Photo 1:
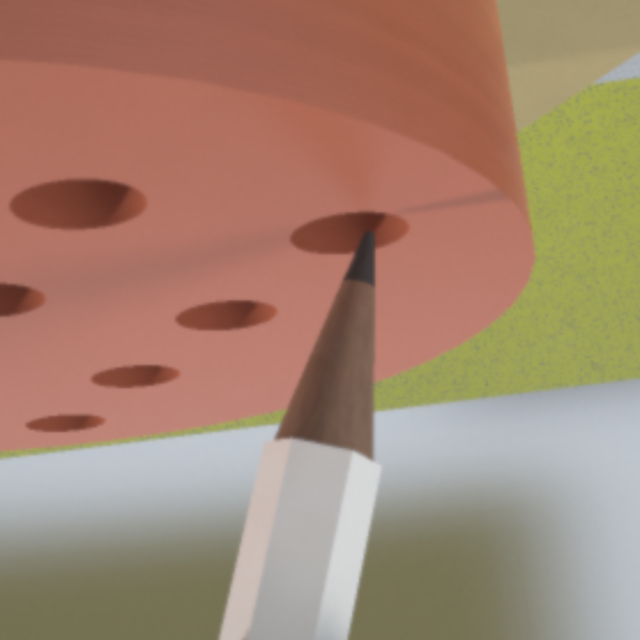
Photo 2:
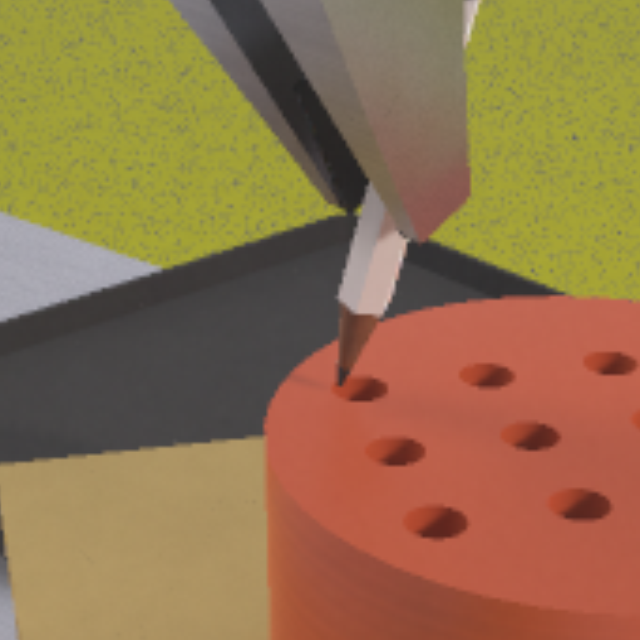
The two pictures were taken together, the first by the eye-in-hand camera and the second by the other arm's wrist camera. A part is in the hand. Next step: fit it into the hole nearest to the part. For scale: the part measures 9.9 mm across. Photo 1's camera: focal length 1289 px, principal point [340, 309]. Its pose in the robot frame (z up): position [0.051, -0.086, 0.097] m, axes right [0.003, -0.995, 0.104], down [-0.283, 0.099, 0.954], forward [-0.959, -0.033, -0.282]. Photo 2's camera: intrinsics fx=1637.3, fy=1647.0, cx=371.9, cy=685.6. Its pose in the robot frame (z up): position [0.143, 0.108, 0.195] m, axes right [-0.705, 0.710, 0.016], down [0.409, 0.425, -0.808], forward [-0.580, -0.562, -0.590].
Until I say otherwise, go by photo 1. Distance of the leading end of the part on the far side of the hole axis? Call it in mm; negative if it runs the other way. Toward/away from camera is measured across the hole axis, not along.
-4
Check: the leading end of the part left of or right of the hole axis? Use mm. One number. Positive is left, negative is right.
-2
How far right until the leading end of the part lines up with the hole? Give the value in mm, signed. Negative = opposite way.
-2
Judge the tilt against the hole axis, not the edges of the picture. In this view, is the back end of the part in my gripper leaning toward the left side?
Yes
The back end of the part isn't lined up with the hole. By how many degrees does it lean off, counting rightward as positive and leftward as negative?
-18°
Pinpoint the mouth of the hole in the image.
[349, 234]
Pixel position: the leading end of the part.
[369, 233]
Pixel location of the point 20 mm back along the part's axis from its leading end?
[321, 459]
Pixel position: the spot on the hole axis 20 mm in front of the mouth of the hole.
[374, 455]
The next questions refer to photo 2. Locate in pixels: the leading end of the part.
[339, 385]
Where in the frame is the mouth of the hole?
[360, 388]
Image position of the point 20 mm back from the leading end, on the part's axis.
[364, 297]
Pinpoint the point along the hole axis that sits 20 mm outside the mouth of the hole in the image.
[361, 287]
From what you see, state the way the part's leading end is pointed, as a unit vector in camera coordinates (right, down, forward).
[-0.24, 0.64, 0.73]
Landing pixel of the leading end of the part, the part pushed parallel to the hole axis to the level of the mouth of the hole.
[339, 392]
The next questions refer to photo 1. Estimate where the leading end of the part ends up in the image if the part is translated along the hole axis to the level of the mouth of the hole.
[367, 217]
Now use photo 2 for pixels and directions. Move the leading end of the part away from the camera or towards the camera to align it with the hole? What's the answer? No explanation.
away
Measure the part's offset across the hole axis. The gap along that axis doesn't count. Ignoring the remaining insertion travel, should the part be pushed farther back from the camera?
Yes.
